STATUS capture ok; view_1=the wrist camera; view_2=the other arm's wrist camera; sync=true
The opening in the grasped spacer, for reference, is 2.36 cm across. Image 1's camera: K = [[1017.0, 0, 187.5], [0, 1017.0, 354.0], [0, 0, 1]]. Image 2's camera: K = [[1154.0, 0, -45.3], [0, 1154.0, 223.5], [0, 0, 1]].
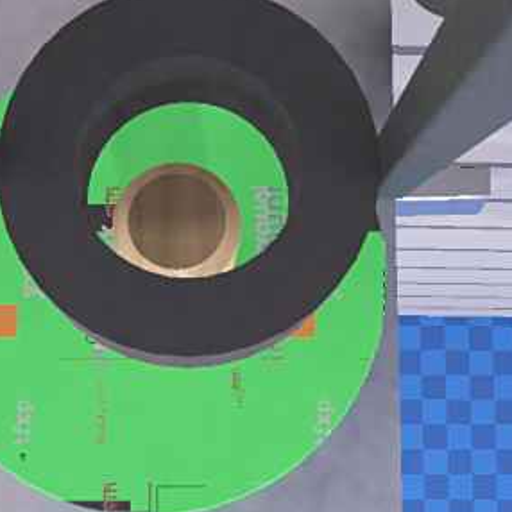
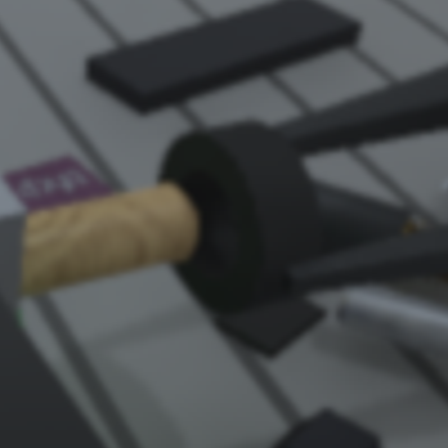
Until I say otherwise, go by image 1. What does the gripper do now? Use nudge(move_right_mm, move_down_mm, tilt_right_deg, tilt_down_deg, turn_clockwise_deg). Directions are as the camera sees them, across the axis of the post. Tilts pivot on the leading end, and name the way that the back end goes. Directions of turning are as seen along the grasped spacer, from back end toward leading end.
nudge(-1.4, 1.4, 0, 0, 0)
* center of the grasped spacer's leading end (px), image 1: (187, 199)
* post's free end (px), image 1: (176, 221)
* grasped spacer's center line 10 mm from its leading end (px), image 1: (187, 176)
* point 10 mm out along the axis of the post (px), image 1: (175, 201)
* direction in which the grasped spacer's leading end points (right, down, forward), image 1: [0.00, 0.10, 1.00]
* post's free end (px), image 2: (181, 220)
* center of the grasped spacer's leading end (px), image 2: (205, 224)
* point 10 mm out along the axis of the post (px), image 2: (221, 211)
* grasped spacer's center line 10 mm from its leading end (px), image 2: (245, 214)
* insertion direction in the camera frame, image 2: [-0.92, 0.20, -0.33]
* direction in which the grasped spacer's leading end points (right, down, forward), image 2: [-0.93, 0.20, -0.32]
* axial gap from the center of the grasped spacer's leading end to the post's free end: 5.3 mm
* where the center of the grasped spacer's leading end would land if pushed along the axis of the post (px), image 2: (183, 229)
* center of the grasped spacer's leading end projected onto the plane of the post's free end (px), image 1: (188, 210)
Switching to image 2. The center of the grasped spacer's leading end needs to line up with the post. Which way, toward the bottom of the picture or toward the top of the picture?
up
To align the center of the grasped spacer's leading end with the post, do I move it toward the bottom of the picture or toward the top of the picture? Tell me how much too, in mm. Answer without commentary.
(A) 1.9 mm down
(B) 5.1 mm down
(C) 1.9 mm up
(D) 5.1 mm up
C
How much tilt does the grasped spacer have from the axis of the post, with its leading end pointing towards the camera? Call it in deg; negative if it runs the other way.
0
